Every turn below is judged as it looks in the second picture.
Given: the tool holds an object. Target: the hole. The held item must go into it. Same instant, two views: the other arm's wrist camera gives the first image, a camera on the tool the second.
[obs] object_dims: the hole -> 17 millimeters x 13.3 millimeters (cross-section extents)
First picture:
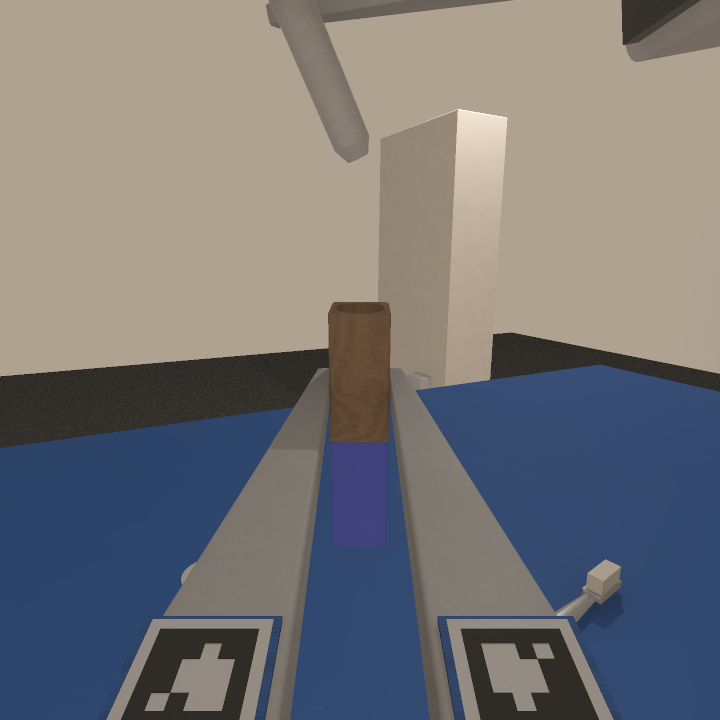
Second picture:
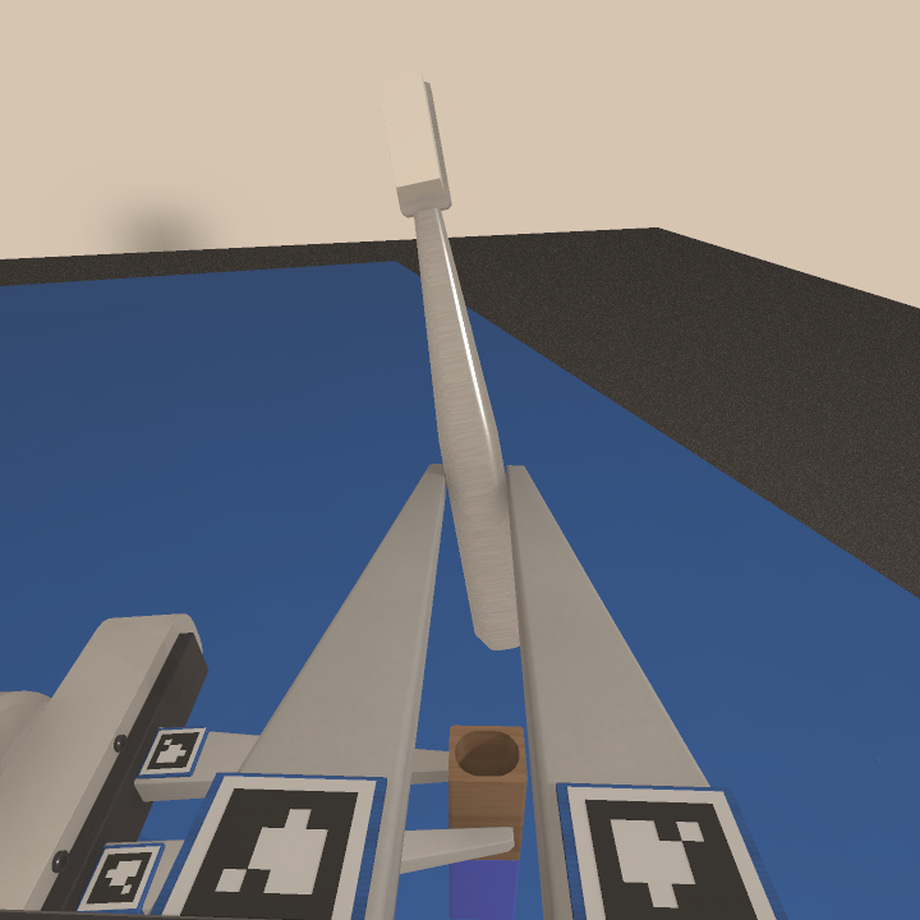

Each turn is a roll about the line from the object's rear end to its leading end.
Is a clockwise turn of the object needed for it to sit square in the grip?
no
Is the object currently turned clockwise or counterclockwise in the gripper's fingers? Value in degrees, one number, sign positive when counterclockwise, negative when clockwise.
-2
